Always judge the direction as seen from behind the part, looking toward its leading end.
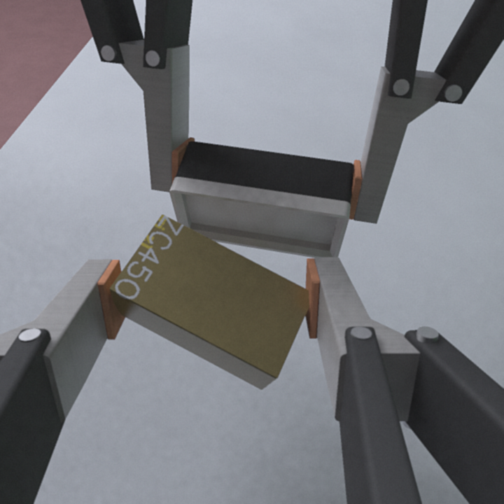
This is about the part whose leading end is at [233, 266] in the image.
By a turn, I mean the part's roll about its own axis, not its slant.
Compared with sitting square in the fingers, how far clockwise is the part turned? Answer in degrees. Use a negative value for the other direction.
12
